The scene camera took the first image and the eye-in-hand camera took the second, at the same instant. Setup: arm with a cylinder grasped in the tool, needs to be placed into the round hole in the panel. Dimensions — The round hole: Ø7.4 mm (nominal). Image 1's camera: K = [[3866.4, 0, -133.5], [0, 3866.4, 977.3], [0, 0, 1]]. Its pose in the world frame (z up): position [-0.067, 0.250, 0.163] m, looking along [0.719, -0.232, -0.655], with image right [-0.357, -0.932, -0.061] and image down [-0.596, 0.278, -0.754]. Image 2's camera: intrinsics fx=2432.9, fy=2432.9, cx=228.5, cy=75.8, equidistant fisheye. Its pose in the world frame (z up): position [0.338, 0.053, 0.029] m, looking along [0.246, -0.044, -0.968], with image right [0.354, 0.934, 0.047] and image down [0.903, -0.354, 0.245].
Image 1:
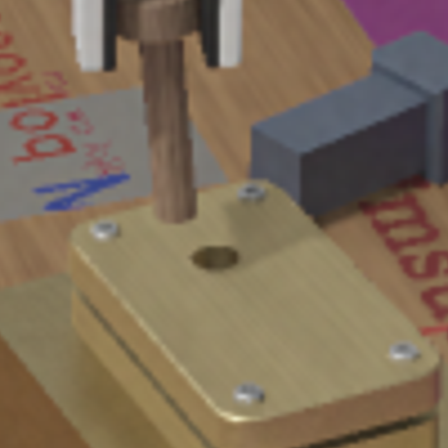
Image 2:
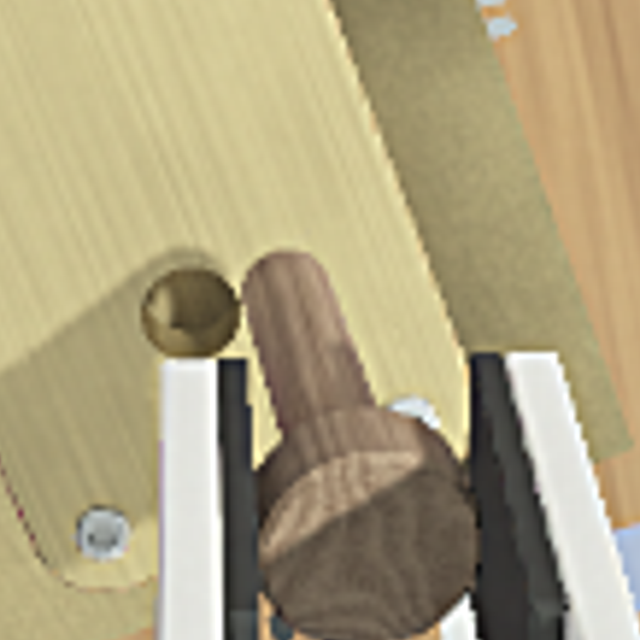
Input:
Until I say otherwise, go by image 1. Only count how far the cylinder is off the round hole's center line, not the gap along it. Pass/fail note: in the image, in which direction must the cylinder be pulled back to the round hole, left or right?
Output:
Right
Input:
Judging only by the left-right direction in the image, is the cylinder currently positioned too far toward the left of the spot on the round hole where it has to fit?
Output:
Yes
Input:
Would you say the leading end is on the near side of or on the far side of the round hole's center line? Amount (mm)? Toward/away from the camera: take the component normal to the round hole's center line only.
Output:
Near side, 6.0 mm
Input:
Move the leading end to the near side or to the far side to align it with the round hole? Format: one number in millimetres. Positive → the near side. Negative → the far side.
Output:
-6.0
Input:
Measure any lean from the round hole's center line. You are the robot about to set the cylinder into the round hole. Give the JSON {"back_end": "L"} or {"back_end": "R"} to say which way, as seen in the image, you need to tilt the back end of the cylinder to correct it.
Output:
{"back_end": "R"}
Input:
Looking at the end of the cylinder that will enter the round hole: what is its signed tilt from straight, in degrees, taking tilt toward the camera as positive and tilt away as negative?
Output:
6°
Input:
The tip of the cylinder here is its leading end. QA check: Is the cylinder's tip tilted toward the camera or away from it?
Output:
The tip is tilted 6° toward the camera.
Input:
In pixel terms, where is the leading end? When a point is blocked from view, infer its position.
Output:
x=176, y=214
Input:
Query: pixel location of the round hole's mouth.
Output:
x=215, y=258
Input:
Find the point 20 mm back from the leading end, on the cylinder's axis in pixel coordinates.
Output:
x=164, y=86
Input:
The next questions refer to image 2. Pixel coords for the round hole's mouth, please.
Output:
x=191, y=314
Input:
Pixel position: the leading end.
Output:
x=285, y=290
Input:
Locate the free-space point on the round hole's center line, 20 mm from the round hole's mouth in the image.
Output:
x=201, y=417
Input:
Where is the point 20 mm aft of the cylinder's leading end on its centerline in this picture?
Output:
x=331, y=428
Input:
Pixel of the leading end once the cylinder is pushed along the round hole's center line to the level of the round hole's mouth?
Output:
x=275, y=240
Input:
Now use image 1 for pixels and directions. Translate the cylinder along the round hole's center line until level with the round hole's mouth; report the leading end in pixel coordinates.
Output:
x=177, y=279
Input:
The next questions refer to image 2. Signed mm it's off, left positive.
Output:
-6.8 mm
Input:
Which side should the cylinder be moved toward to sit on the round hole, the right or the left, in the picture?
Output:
left
